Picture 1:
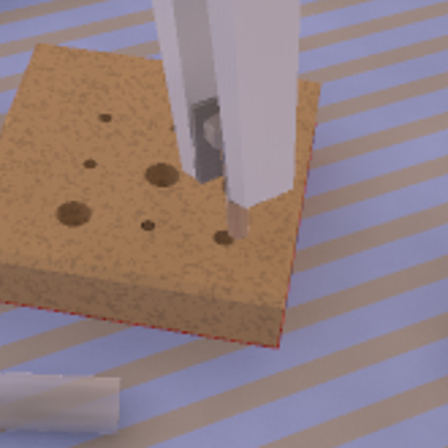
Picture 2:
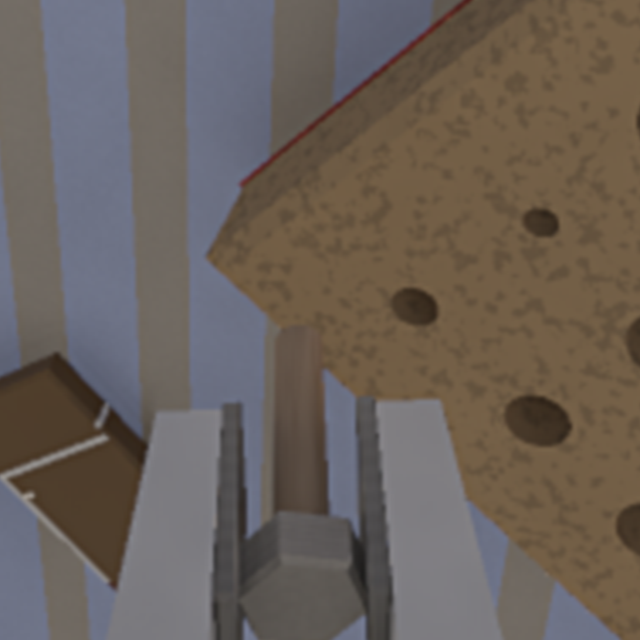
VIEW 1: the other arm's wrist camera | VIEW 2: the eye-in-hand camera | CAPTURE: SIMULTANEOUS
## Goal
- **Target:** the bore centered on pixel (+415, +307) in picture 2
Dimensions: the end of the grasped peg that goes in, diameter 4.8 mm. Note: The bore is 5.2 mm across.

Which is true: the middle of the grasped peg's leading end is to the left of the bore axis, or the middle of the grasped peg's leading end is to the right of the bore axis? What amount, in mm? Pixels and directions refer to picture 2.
10 mm left

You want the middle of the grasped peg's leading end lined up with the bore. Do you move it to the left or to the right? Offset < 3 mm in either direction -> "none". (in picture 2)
right

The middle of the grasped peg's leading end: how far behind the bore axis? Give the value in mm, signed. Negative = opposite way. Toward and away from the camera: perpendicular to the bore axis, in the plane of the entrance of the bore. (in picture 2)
-1

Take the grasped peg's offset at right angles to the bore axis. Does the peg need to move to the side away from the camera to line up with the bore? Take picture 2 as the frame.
Yes

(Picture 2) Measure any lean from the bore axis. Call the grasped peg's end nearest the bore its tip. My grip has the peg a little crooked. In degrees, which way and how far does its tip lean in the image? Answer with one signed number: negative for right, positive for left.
17°
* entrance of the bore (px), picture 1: (223, 237)
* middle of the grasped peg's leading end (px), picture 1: (239, 234)
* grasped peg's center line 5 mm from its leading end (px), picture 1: (237, 215)
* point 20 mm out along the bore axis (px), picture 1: (231, 174)
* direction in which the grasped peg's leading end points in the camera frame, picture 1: [0.14, 0.78, 0.60]
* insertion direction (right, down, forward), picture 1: [-0.01, 0.60, 0.80]
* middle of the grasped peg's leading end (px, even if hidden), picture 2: (298, 338)
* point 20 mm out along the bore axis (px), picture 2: (370, 459)
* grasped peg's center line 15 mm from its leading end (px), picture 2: (300, 466)
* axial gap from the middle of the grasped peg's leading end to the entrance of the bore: 11 mm
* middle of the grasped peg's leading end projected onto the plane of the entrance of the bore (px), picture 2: (327, 265)
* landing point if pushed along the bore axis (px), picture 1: (234, 268)

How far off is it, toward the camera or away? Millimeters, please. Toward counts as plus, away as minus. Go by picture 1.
+10 mm

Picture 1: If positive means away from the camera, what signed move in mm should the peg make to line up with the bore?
+10 mm

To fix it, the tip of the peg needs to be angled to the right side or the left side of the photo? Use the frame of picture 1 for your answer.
It needs to be angled to the left side.

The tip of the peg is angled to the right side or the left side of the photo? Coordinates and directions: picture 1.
It is angled to the right side.

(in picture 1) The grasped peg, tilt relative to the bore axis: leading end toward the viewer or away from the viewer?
toward
